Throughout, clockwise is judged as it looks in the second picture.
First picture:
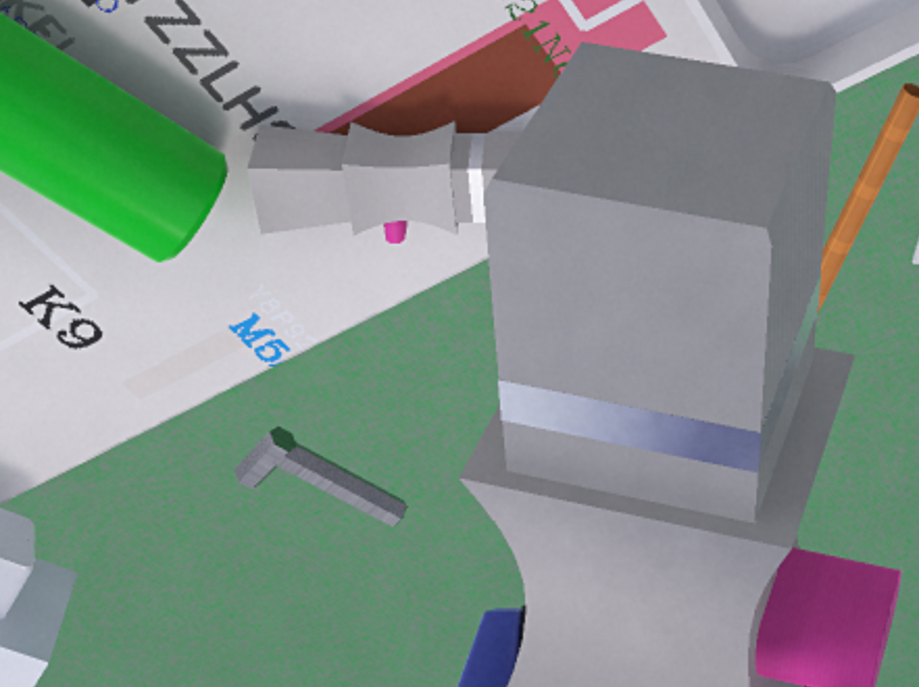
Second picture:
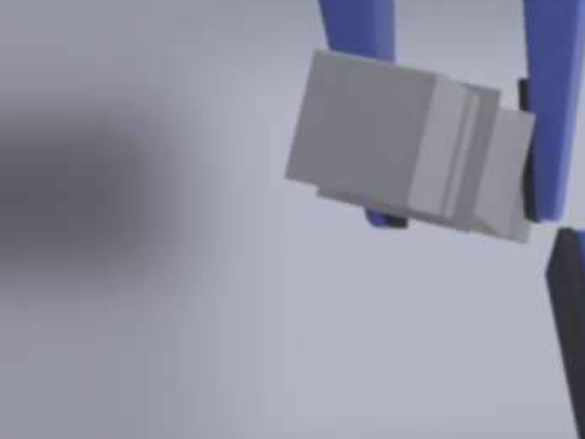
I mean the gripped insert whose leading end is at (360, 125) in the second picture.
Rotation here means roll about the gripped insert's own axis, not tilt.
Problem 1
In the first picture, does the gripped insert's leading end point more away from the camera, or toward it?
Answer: Toward
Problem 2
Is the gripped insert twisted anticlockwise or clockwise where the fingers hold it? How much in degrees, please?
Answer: Clockwise, 16°
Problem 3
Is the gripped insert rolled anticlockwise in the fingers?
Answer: No
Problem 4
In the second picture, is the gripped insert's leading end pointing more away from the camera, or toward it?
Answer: Toward
